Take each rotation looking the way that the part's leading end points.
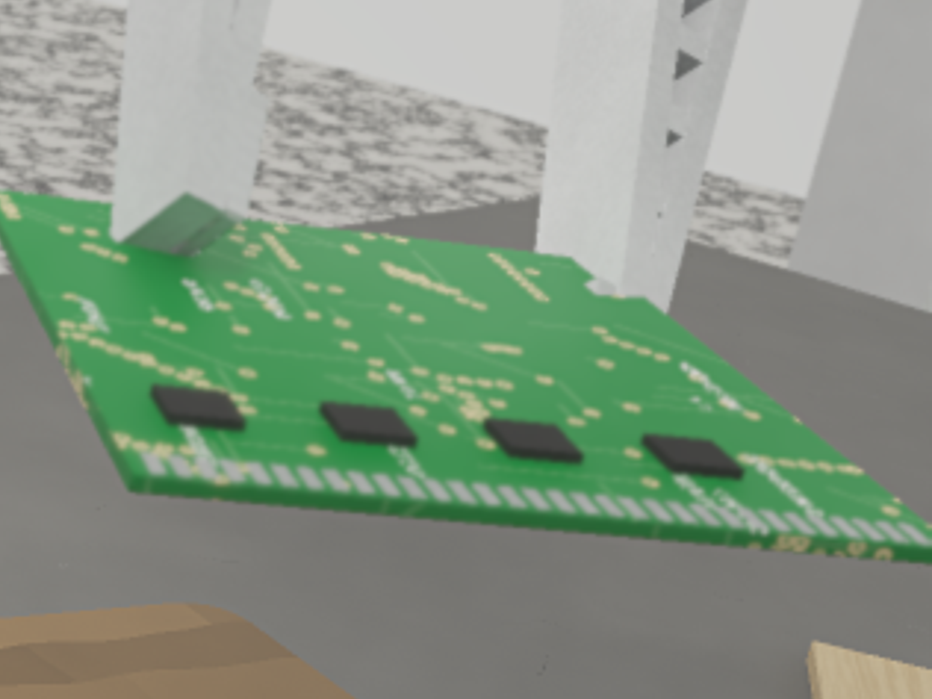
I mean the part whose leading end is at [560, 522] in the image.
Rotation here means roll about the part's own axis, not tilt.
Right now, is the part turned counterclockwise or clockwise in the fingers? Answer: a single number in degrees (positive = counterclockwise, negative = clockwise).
-20
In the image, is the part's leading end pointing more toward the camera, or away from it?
Toward
